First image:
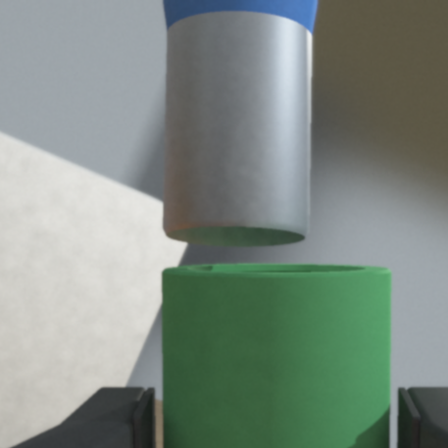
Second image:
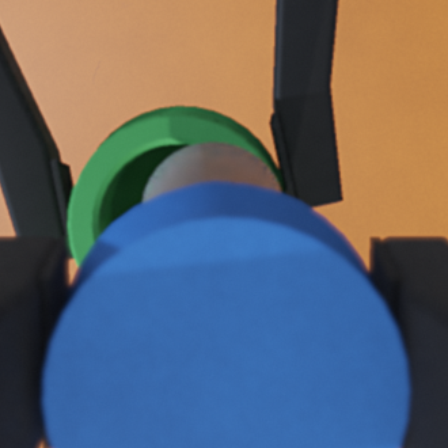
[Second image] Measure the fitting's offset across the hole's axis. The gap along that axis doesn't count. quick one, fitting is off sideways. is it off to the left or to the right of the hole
to the right

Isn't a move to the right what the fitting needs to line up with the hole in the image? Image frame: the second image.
No

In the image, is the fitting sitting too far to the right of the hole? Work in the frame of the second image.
Yes

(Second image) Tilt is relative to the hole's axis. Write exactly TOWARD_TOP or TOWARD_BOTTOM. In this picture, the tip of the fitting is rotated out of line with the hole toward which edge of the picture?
TOWARD_TOP

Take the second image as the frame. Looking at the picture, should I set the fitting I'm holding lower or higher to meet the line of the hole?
lower

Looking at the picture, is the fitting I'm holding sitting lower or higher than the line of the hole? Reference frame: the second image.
higher
